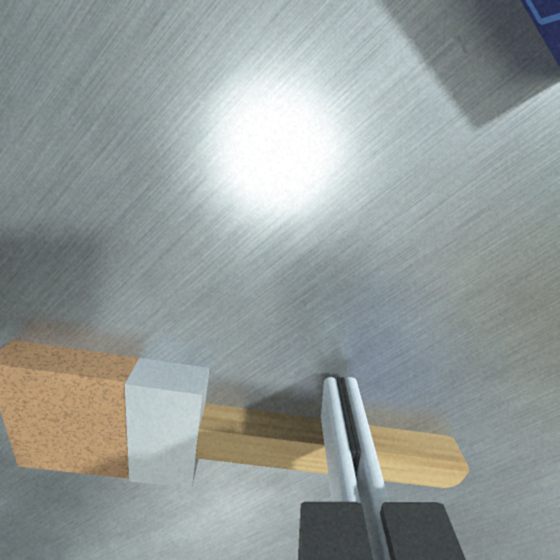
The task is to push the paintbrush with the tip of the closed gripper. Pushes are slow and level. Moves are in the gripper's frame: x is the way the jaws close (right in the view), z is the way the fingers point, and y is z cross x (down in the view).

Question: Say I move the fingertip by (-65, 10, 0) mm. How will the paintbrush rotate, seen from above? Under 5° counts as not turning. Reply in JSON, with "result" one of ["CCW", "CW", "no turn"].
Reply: {"result": "no turn"}

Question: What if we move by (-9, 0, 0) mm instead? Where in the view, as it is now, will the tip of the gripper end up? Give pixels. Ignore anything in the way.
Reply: (314, 398)

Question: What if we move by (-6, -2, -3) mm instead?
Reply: (324, 400)
